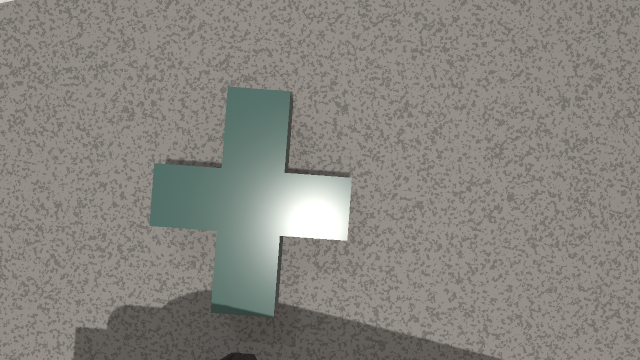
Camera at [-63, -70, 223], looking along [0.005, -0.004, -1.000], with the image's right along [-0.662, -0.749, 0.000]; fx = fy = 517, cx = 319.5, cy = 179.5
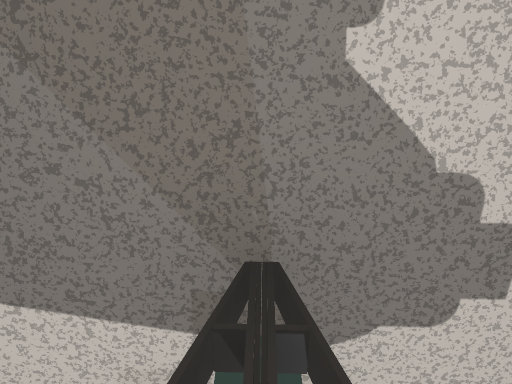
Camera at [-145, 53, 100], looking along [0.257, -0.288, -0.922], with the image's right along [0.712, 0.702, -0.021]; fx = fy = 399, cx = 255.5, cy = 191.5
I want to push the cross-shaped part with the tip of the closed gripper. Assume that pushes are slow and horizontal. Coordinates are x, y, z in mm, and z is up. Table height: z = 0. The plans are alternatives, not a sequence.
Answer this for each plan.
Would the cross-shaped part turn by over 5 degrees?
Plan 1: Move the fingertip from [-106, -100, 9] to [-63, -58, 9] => No.
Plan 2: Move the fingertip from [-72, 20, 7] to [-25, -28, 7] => Yes.
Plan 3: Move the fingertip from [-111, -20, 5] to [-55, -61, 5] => Yes.
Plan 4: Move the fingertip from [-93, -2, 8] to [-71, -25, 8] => No.
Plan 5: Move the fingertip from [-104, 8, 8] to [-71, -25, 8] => No.
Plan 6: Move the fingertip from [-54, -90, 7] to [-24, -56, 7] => Yes.
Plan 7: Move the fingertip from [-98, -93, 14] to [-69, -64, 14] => No.
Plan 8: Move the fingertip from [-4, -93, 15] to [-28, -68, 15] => No.
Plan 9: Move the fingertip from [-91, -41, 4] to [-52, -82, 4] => Yes.
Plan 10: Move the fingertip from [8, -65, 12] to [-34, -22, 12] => Yes.
